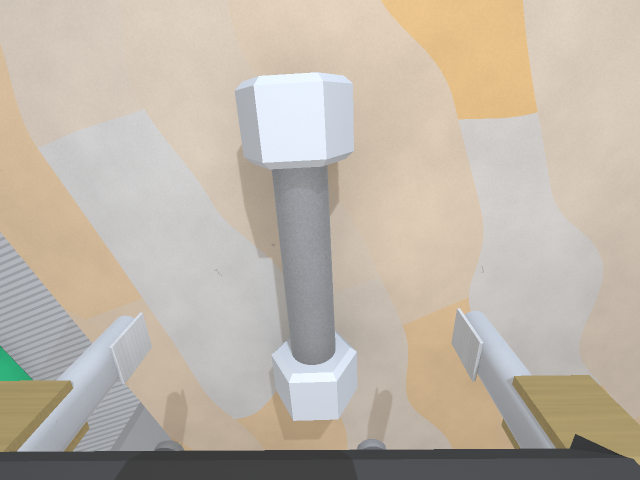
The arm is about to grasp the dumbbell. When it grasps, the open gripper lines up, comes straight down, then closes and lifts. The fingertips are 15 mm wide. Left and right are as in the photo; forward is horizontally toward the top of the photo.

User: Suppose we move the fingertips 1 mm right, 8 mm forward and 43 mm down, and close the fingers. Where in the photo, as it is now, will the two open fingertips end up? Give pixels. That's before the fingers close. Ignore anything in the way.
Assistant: (192, 259) and (424, 256)

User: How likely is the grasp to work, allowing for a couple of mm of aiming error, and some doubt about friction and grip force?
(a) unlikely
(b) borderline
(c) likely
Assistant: b

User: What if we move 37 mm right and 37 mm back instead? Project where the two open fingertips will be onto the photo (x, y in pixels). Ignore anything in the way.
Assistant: (256, 405) and (532, 403)

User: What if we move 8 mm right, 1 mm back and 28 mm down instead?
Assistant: (197, 292) and (446, 288)

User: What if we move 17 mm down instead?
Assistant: (168, 303) and (438, 300)

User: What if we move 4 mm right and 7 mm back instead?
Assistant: (163, 345) and (462, 342)

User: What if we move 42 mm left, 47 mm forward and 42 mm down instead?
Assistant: (78, 177) and (335, 171)

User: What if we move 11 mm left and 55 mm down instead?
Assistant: (181, 262) and (393, 259)
